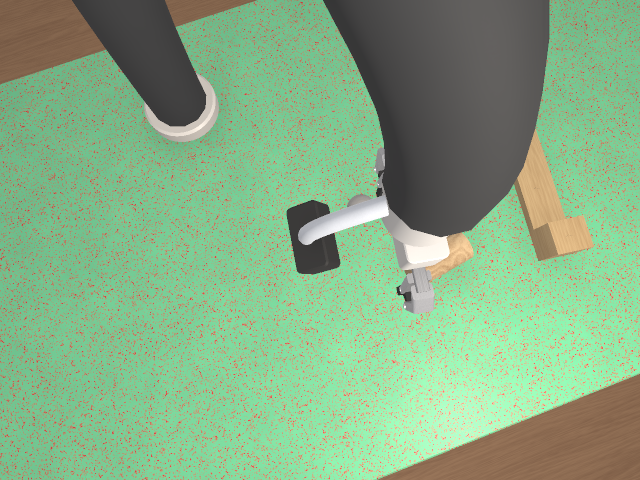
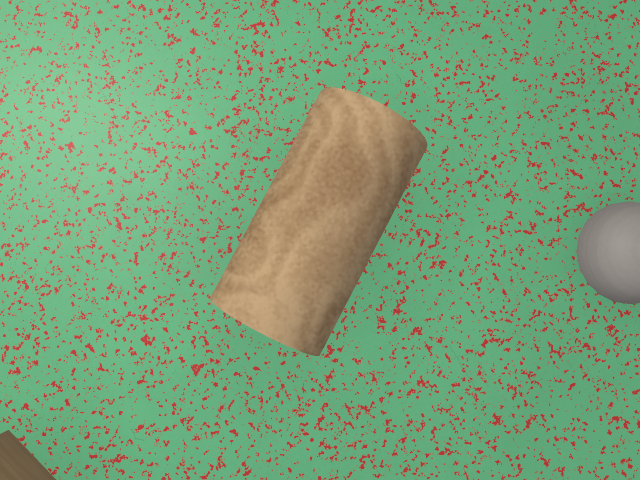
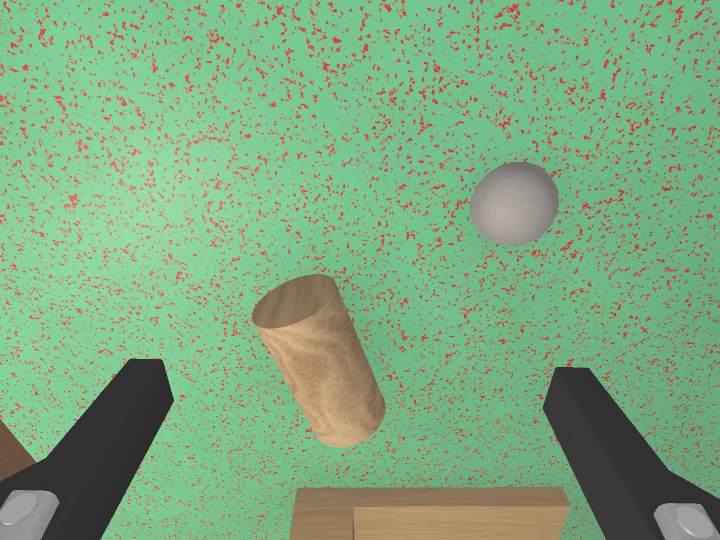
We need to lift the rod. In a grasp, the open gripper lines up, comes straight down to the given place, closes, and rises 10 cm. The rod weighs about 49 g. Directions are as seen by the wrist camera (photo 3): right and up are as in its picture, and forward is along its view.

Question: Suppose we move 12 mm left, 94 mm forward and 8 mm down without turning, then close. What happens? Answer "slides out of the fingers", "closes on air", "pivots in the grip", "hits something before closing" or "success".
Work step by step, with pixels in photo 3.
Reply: Open fingertips: [236, 344] and [431, 348]
Their height above the table: 15 mm
Way in: clear.
The fingers overlap it by 23 mm from their tips.
Width at the pads: 42 mm
Once gripped, the pads press on it about 15° from head-on.
Weight: about 49 g
Center of mass: [323, 361], 6 mm horizontally from the middle of where it's gripped
The pads can hold that.
Answer: success
